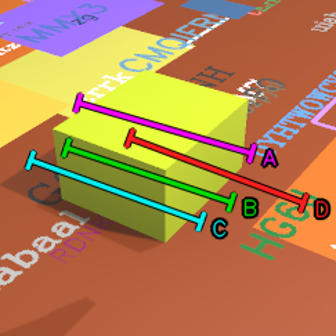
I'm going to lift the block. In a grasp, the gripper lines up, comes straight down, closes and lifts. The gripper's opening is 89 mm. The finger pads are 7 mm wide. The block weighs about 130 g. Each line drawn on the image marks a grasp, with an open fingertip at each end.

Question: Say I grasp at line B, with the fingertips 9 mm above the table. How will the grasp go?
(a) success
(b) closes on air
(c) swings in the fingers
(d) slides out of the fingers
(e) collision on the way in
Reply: a
